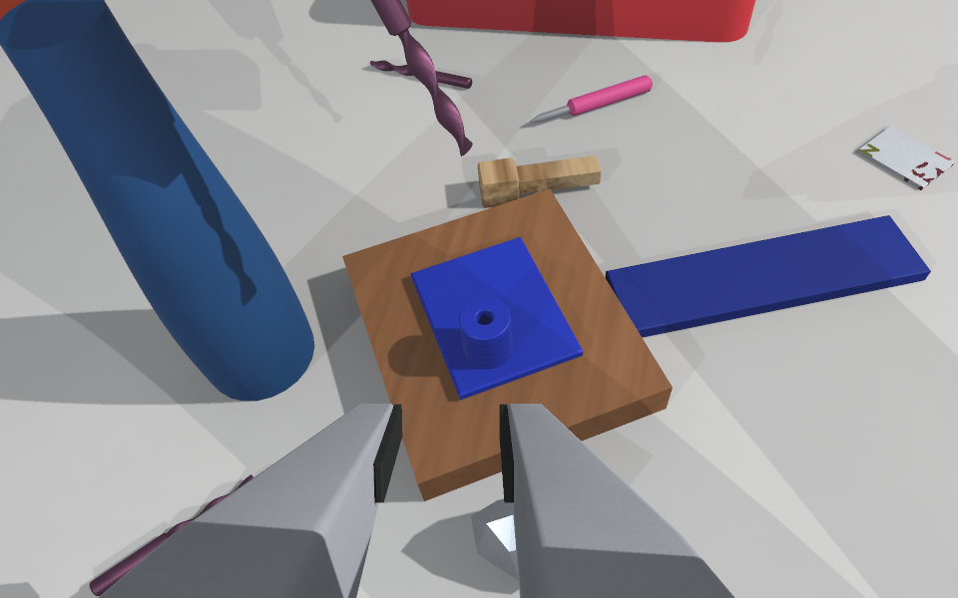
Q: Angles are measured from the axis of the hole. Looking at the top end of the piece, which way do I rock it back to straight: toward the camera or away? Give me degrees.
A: Toward the camera, 15°

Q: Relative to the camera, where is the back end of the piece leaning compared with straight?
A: Away from the camera

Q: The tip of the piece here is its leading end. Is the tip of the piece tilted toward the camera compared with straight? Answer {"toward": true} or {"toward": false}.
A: {"toward": true}

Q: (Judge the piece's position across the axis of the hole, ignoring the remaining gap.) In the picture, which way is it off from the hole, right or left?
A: right

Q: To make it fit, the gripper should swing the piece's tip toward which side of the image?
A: Left

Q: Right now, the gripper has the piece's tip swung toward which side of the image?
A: Right

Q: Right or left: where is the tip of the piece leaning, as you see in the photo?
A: right
